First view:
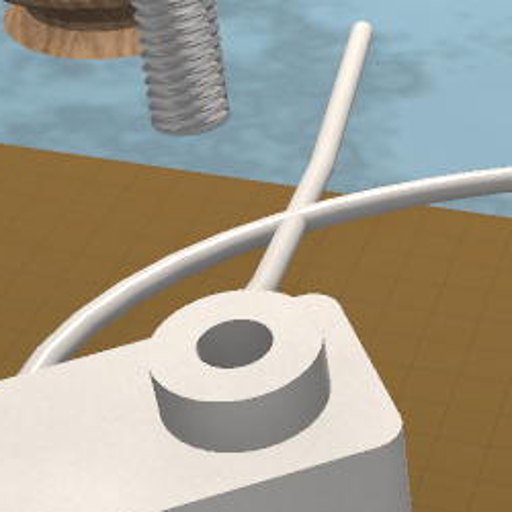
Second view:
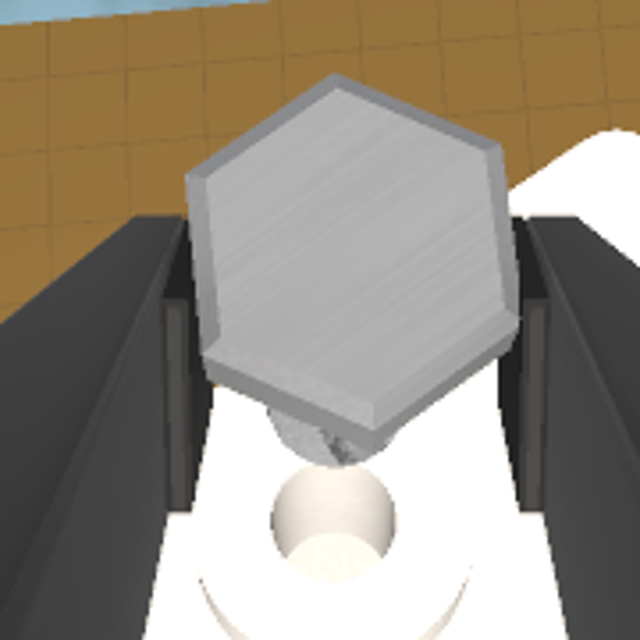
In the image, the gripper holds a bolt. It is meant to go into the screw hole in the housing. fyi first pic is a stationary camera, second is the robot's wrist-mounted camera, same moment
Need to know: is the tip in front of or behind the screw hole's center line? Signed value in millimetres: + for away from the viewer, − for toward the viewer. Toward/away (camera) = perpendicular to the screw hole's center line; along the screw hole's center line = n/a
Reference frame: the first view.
+0.3

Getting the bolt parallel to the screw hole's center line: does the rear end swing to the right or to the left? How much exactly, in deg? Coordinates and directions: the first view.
3° left

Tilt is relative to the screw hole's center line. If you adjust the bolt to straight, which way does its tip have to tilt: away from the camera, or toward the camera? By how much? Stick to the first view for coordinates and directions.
Away from the camera, 8 degrees
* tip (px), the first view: (191, 120)
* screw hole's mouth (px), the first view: (234, 343)
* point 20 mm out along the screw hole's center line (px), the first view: (210, 220)
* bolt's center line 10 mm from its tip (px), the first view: (179, 40)
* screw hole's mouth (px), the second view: (333, 520)
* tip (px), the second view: (335, 398)
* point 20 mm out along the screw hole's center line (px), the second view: (333, 453)
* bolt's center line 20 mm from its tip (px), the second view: (342, 341)
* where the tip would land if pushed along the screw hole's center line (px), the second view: (335, 523)
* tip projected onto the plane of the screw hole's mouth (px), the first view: (234, 341)
